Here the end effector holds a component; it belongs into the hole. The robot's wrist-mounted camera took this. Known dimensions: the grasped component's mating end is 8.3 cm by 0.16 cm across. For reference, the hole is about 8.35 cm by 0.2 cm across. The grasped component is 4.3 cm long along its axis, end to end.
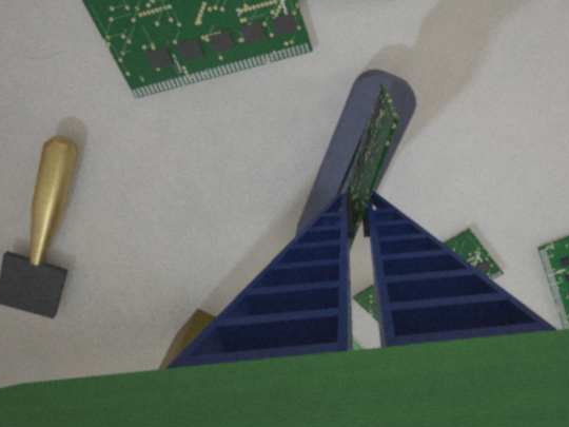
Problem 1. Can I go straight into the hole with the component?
No. Twist the component 4° clockwise, as seen from its rear end. Shift the component 2 mm left and 6 mm farther from the camera. Then guide it straight in.

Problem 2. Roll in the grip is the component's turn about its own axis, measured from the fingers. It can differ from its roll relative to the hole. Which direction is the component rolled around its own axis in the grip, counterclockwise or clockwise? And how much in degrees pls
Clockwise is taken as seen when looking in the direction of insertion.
21° clockwise
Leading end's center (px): [353, 169]
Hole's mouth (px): [348, 171]
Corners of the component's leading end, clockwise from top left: [379, 87], [383, 88], [331, 237], [328, 237]
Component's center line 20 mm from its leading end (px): [354, 192]
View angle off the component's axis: 28°
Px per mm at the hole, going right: 2.1
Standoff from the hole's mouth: 9 mm
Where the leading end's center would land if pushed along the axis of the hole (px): [353, 160]
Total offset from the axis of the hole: 6 mm
